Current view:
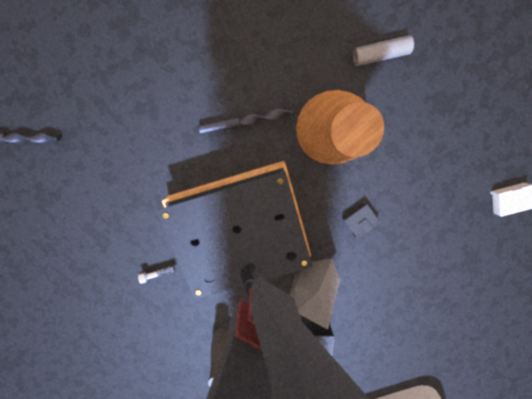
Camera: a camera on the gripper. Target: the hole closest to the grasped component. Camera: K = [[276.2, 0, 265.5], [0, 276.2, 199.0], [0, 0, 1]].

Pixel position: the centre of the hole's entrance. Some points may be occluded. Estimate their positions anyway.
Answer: (250, 268)
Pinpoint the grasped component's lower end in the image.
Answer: (245, 273)
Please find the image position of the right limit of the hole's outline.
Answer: (255, 268)
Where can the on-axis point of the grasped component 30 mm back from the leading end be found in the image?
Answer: (250, 284)
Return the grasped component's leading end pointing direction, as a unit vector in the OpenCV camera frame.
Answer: [-0.18, 0.01, 0.98]
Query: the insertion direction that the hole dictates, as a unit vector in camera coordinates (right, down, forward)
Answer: [-0.02, -0.27, 0.96]
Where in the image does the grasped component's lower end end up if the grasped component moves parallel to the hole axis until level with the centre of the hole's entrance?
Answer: (245, 270)
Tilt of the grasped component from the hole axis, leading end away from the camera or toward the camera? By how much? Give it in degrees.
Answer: Away, 17.0 deg
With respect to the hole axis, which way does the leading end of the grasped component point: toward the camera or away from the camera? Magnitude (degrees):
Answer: Away, 17.0 deg
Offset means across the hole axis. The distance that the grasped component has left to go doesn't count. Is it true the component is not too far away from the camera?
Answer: No
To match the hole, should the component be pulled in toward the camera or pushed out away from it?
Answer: Pulled in
